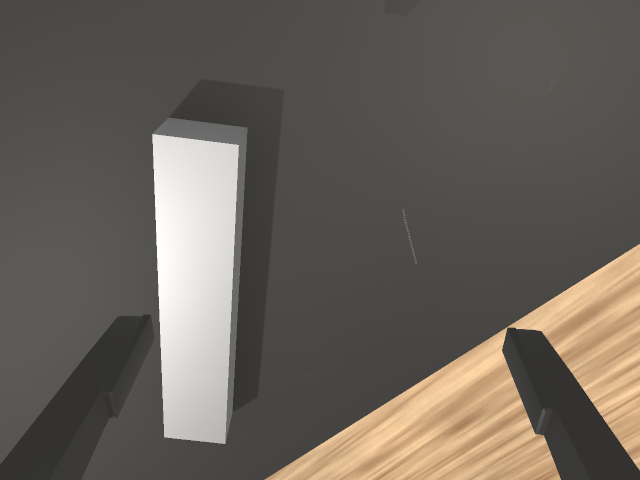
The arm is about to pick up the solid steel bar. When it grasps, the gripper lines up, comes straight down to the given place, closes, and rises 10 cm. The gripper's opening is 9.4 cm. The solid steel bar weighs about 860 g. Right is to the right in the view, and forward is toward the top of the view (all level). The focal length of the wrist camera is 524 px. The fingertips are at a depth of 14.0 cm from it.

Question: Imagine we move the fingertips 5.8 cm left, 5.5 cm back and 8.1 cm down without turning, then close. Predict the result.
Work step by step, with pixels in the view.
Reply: Open fingertips: [101, 306] and [306, 313]
Their height above the table: 1.4 cm
Way in: clear.
The fingers overlap it by 0.7 cm from their tips.
Width at the pads: 3.2 cm
Once gripped, the pads press on it about 5° from head-on.
Weight: about 860 g
Center of mass: [200, 302], 0.2 cm horizontally from the middle of where it's gripped
The pads can hold that.
Answer: It's held firmly, and lifts cleanly.
